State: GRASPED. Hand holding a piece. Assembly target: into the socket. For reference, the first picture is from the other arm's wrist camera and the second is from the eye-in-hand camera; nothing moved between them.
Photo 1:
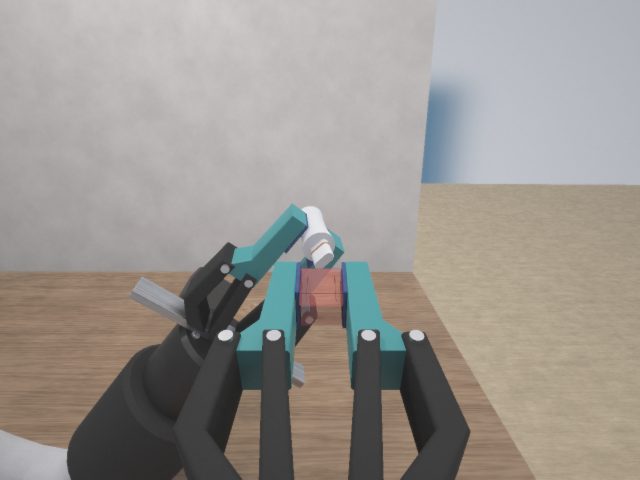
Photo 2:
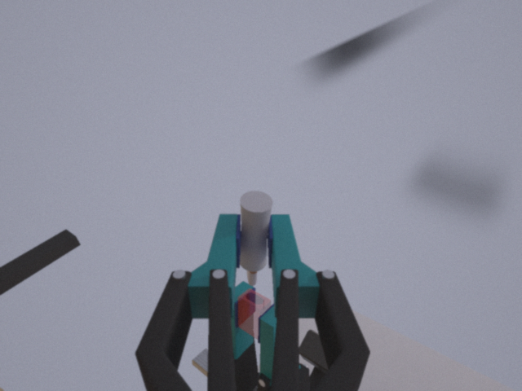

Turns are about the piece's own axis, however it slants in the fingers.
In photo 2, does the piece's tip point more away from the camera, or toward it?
away
